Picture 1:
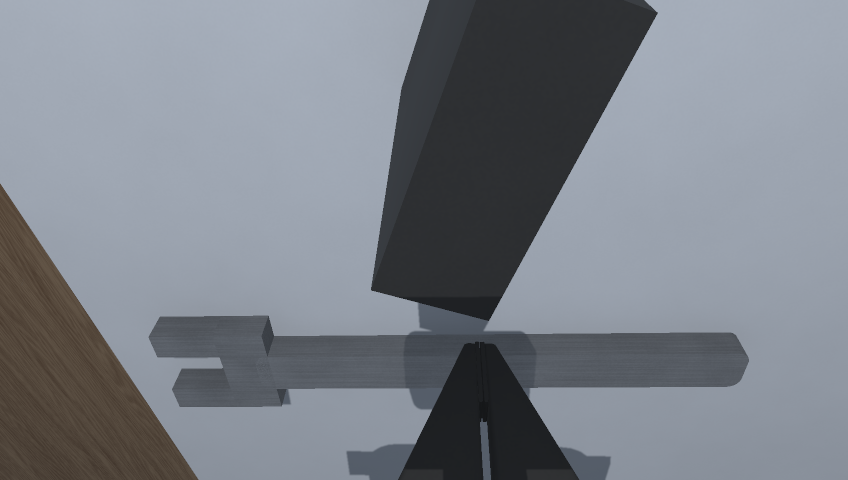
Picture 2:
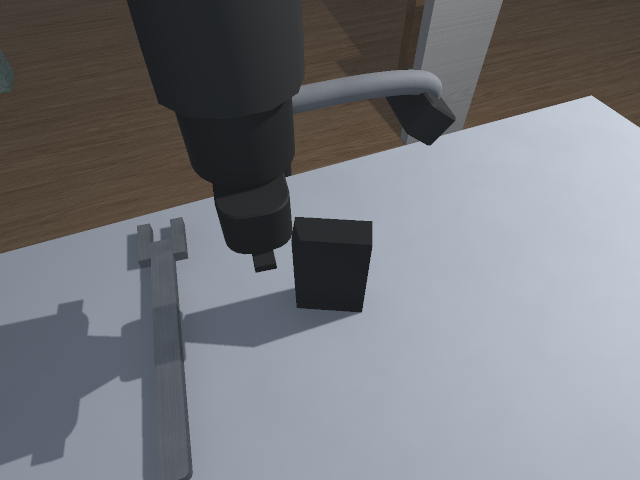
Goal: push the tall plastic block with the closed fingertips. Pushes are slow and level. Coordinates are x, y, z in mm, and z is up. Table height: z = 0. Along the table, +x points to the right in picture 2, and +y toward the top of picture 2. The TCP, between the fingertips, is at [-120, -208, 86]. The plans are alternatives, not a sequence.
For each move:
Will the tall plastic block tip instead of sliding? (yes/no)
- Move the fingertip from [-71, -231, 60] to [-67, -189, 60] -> yes
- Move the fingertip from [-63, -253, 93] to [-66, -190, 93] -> yes
